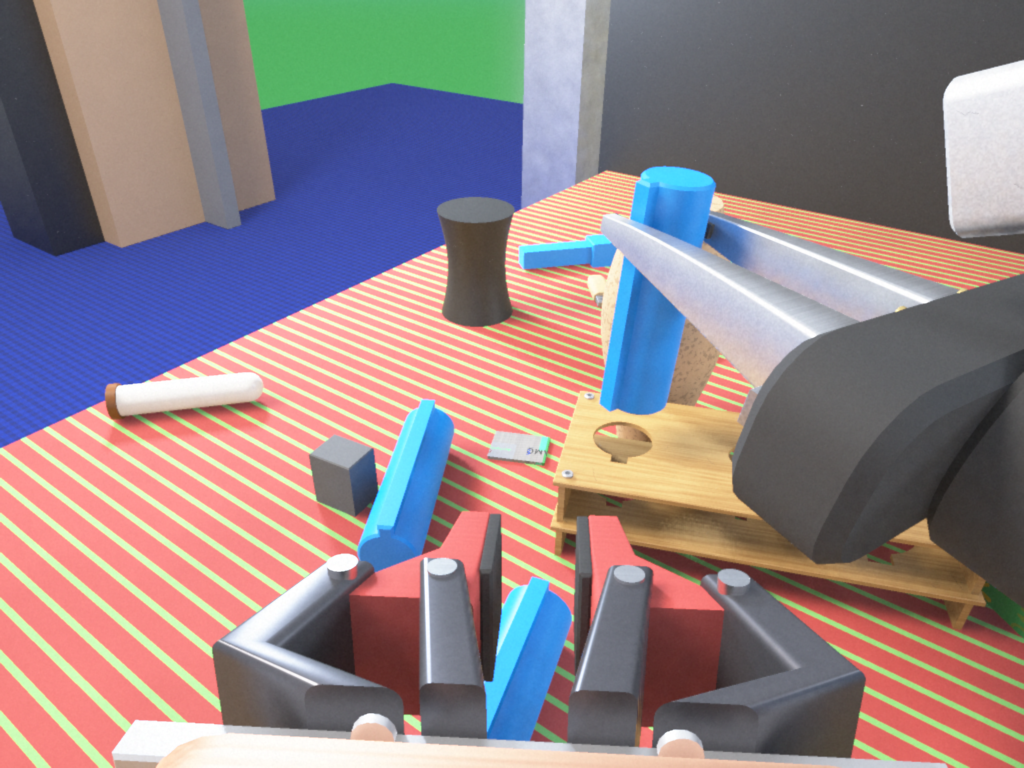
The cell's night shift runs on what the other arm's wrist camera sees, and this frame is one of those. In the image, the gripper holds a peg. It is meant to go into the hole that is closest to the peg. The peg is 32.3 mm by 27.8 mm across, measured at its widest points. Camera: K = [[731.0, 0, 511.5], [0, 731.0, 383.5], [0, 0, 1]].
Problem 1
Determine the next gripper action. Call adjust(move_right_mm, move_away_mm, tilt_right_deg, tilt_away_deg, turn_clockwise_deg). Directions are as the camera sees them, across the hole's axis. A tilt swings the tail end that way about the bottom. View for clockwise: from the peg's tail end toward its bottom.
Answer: adjust(-3.3, 1.1, -3, -1, -42)
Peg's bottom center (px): [635, 399]
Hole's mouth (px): [623, 438]
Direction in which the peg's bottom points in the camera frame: [-0.08, 0.85, 0.53]
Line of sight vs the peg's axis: 58.2°
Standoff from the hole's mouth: 24 mm
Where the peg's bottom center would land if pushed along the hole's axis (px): [630, 441]
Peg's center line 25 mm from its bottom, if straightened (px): [641, 350]
